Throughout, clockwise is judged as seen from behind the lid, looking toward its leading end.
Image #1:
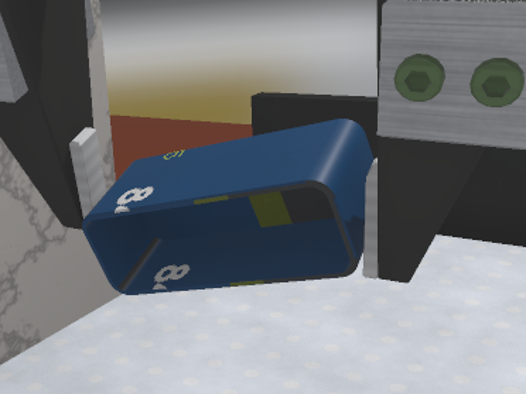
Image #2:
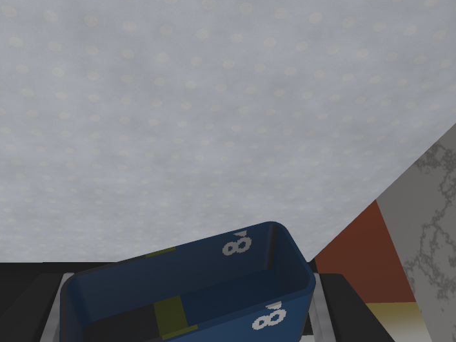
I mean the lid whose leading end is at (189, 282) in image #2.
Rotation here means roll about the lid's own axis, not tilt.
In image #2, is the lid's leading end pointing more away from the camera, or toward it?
Toward
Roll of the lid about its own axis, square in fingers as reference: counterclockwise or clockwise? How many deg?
Clockwise, 18°
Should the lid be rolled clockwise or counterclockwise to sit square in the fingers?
Counterclockwise
